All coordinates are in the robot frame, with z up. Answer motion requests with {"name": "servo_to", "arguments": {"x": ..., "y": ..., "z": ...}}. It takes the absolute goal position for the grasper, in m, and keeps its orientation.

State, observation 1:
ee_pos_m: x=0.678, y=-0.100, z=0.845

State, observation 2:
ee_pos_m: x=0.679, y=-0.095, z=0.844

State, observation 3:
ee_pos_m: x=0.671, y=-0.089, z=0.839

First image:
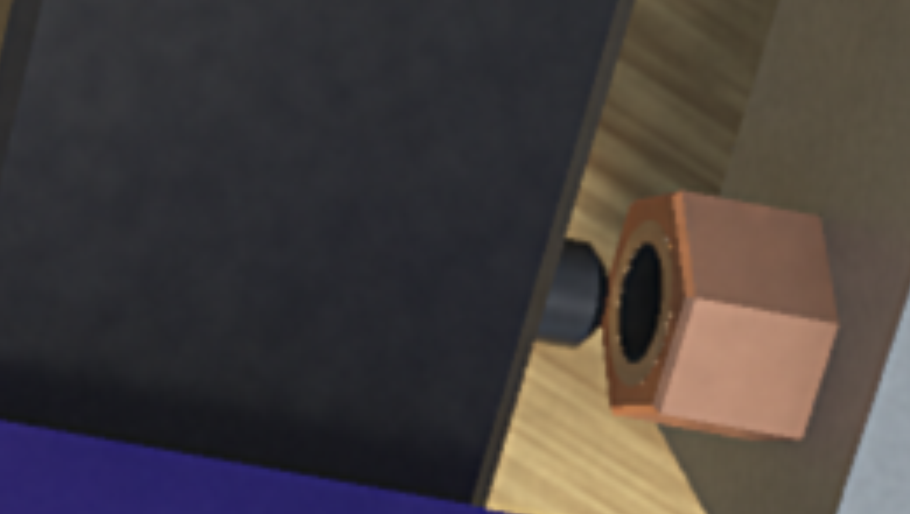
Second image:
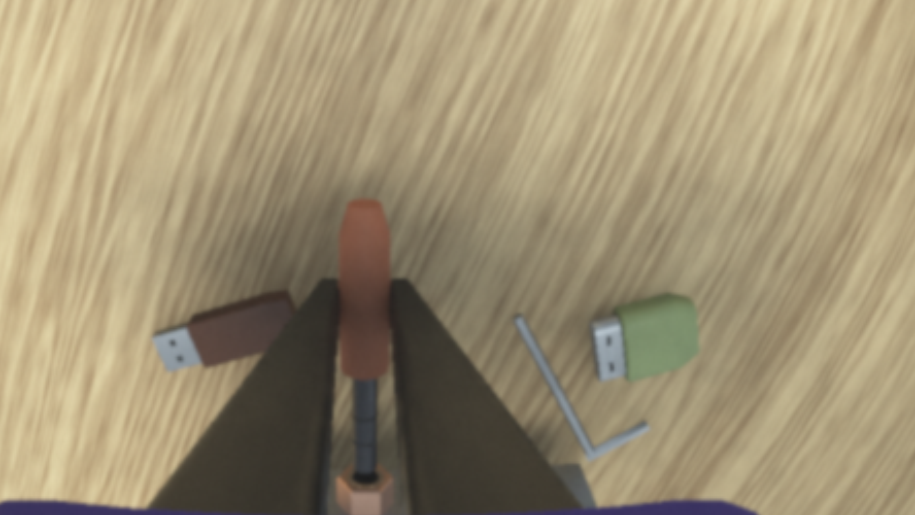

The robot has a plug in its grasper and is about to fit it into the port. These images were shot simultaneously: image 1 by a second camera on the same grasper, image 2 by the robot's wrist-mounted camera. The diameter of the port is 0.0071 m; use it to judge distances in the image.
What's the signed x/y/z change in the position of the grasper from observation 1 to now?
x=-0.007, y=0.011, z=-0.006
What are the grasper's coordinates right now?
x=0.671, y=-0.089, z=0.839
